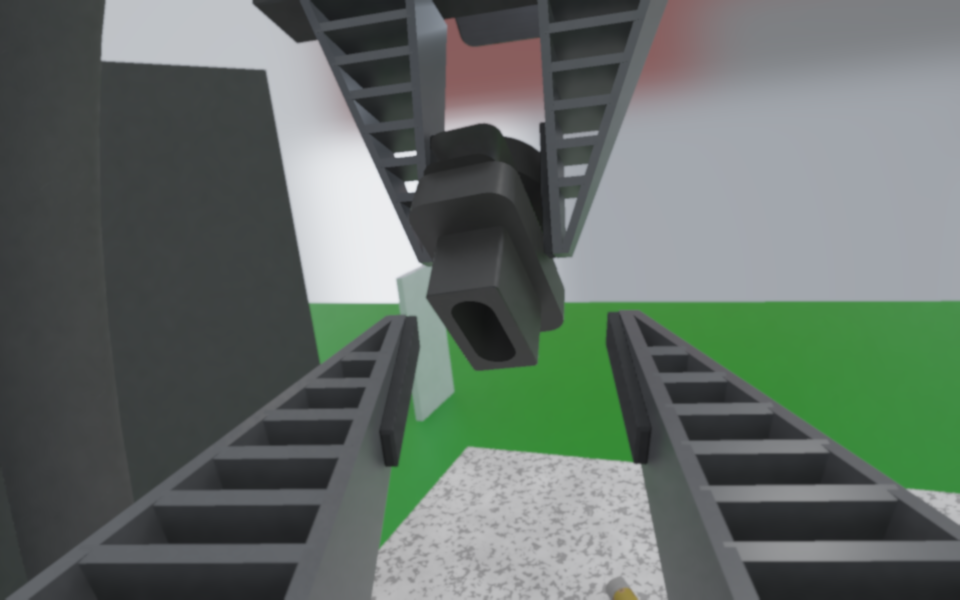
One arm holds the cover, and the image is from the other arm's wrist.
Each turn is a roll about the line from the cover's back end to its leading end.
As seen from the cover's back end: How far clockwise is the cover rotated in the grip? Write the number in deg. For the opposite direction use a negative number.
7.0
